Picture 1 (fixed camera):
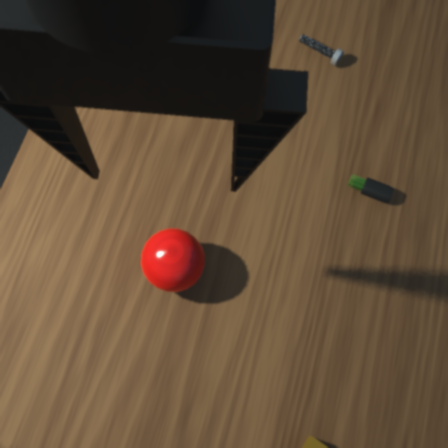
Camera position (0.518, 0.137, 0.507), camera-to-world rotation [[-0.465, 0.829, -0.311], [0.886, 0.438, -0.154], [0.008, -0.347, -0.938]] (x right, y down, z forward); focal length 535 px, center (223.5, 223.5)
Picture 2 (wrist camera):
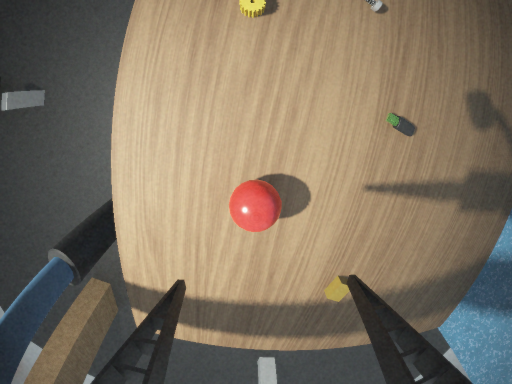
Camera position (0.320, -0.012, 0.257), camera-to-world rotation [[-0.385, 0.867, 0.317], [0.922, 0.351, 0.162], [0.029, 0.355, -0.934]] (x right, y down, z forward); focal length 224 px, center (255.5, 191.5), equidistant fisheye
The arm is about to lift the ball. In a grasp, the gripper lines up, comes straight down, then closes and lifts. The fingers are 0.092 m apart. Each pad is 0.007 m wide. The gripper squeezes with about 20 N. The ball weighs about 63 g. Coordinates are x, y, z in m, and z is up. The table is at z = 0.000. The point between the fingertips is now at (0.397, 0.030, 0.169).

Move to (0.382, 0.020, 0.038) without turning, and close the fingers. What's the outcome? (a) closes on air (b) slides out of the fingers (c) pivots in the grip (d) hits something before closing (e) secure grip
a

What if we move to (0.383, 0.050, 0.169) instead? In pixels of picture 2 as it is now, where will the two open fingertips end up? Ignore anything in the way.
(226, 278) and (383, 267)

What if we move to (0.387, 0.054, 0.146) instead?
(233, 259) and (368, 252)
